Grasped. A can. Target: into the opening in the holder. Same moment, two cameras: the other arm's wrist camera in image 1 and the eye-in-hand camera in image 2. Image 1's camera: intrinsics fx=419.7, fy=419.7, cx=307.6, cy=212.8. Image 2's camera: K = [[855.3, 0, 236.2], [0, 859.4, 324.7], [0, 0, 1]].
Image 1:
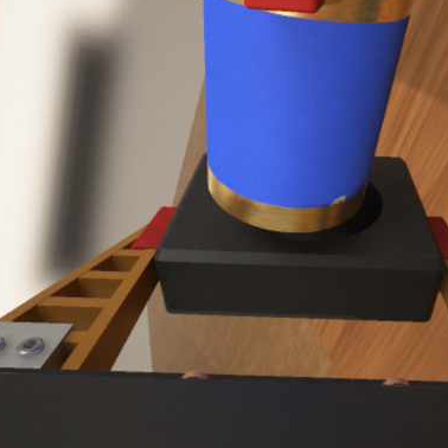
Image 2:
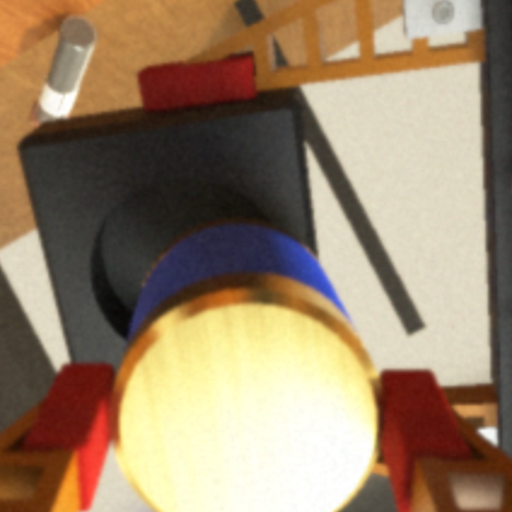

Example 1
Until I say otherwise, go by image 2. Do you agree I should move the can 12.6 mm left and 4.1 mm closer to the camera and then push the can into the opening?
No. Swing the can's tail end 2° left and 6° farther from the camera, pivoting on its leading end. Then make that move, and slide it straight in.
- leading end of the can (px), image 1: [286, 187]
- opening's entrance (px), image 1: [310, 196]
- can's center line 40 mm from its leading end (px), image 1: [302, 52]
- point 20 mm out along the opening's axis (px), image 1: [312, 142]
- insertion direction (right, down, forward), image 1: [-0.04, 0.83, 0.56]
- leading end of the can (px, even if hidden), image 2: [236, 312]
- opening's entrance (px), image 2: [188, 275]
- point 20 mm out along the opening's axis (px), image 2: [182, 305]
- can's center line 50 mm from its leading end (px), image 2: [244, 390]
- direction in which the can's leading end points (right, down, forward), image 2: [-0.03, -0.30, 0.95]
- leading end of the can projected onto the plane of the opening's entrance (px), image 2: [236, 297]
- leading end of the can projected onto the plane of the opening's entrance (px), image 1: [286, 214]
